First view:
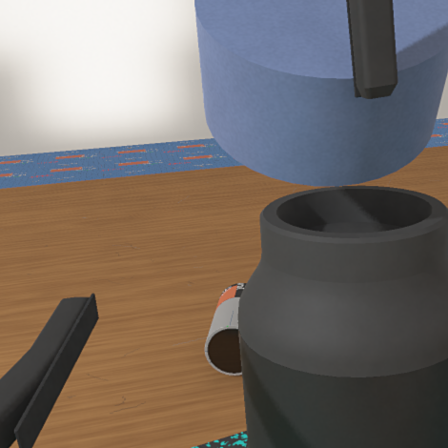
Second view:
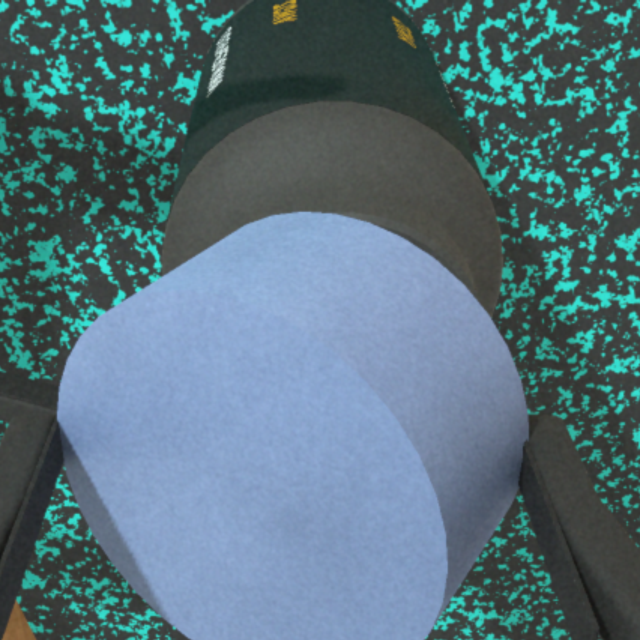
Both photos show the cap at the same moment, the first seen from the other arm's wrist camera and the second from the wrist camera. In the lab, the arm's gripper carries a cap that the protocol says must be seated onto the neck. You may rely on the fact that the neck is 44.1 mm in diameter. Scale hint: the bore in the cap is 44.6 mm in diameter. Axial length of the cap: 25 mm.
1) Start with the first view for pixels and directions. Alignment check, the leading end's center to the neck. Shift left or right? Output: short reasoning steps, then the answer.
Leading end at (320, 107), neck at (353, 208)
Gap along the axis ≈ 23.8 mm
Pushed straight on, it lands at (322, 212)
Its miss has a component of 30.8 px left
Scale that way ≈ 4.34 px/mm
Offset = 30.8 / 4.34 = 7.1 mm
=> right
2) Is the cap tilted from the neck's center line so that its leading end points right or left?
left
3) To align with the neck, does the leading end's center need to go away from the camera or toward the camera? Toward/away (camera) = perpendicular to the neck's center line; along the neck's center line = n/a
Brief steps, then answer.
The first view: leading end at (320, 107), neck at (353, 208)
The second view: leading end at (339, 398), neck at (337, 350)
Let g be the gap along the axis, d the offset away from the first view's camera, and s the offset to the right in the first view
s ≈ -7.1 mm
In the first view it looks 21.9 mm out along the axis: 0.96 g + 0.28 d + 0.01 s = 21.9
In the second view it looks -0.2 mm across the axis (right is positive): 0.93 d - 0.36 s = -0.2
Solving: g = 23.8 mm, d = -3.0 mm
=> away
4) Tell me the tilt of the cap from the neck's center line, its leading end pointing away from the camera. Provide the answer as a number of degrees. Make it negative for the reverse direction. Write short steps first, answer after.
If it were straight, the cap would be seen about 82° from end-on
It's seen about 53° from end-on
Its tail end leans 82 - 53 = 29° toward the camera, so its leading end points away from the camera
=> 29
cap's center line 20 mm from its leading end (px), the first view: (326, 22)
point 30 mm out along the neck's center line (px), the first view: (352, 75)
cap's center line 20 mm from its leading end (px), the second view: (256, 479)
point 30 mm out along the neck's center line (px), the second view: (347, 477)
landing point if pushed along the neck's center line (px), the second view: (332, 305)
